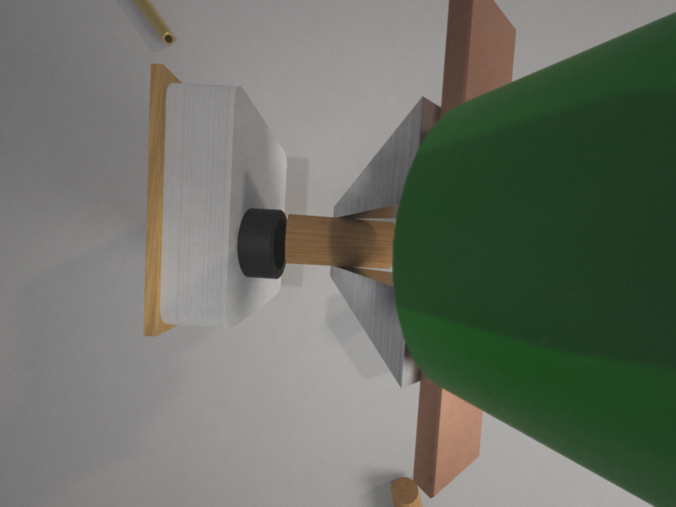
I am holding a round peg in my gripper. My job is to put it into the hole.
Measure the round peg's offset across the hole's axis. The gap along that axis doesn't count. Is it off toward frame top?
Yes
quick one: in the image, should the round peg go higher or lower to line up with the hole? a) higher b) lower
b
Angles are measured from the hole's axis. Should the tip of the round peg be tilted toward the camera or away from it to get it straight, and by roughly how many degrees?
Away from the camera, 7°
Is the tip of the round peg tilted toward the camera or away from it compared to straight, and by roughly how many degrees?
Toward the camera, 7°
